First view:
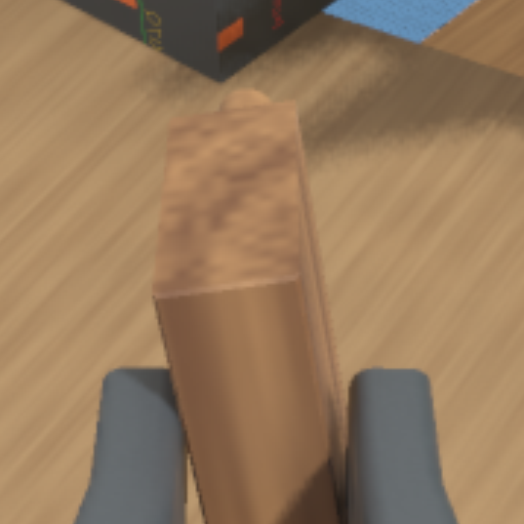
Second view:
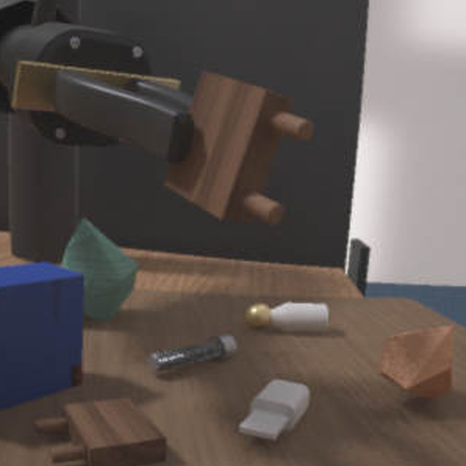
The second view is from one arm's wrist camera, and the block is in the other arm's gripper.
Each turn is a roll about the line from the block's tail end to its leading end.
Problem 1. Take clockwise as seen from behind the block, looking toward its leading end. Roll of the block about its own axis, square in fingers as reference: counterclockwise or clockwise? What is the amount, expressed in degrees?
counterclockwise, 9°

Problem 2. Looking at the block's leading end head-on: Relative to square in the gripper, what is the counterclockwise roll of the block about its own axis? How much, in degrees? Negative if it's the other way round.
-9

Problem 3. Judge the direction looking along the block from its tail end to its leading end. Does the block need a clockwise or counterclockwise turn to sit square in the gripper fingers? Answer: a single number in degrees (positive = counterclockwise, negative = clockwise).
-9

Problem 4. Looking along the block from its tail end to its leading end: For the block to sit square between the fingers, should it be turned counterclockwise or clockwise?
clockwise

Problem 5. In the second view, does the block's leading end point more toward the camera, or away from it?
toward
